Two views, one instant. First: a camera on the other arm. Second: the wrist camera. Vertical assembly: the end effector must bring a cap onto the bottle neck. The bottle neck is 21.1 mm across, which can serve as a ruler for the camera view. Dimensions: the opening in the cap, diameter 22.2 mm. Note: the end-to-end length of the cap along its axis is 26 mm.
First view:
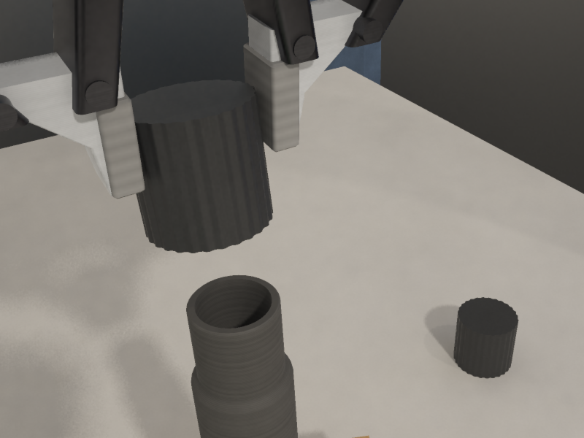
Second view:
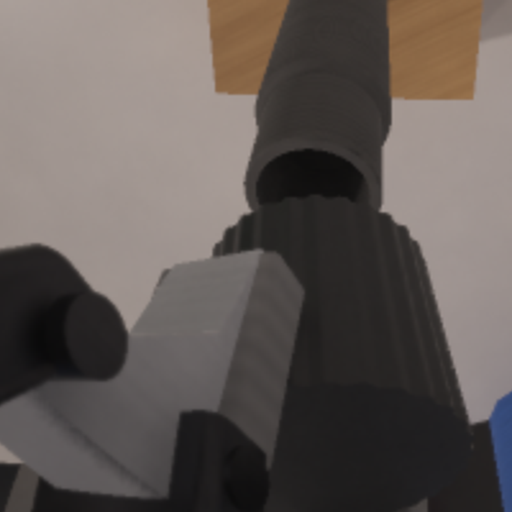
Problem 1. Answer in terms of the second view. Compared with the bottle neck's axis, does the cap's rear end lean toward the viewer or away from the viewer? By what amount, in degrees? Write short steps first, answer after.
If it were straight, the cap would be seen about 47° from end-on
It's seen about 43° from end-on
Its rear end leans 47 - 43 = 4° toward the viewer, so its leading end points away from the viewer
Answer: Toward, 4 degrees
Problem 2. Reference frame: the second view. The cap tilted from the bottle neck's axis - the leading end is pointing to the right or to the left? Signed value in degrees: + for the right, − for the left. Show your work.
Leading end at (317, 281)
20 mm back along its center line: (327, 414)
If it were straight, that would be at (307, 419)
The difference has a component of 19.0 px to the right
At about 10.15 px/mm, that's 19.0 / 10.15 = 1.9 mm
Its rear end leans asin(1.9 / 20) = 5° that way, so its leading end points to the left
Answer: -5
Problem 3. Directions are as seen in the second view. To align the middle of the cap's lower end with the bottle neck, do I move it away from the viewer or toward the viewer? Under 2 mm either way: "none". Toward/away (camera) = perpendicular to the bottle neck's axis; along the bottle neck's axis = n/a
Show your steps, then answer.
The second view: leading end at (317, 281), bottle neck at (312, 196)
The first view: leading end at (209, 220), bottle neck at (233, 302)
Let g be the gap along the axis, d the offset away from the second view's camera, and s the offset to the right in the second view
s ≈ 1.8 mm
In the second view it looks 10.5 mm out along the axis: 0.63 g + 0.78 d - 0.01 s = 10.5
In the first view it looks 17.4 mm out along the axis: 0.78 g - 0.09 d + 0.62 s = 17.4
Solving: g = 20.5 mm, d = -3.1 mm
Answer: Away
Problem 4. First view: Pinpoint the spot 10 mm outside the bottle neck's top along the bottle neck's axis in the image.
(228, 266)
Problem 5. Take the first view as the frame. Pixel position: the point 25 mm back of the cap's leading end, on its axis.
(188, 105)
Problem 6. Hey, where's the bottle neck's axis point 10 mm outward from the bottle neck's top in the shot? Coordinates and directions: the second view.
(307, 240)
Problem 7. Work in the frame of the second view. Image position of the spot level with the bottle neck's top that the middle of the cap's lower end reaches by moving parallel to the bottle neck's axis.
(326, 181)
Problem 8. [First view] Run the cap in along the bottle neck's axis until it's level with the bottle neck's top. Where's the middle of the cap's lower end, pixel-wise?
(220, 297)
